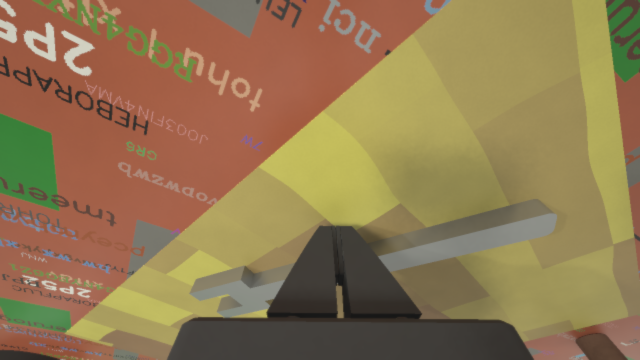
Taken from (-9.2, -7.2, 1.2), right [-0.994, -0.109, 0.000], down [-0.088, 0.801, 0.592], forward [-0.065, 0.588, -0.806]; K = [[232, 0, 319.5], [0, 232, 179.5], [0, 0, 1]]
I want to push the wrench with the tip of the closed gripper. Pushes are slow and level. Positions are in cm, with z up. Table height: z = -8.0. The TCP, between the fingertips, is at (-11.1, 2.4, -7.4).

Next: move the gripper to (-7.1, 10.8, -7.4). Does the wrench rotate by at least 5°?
Yes
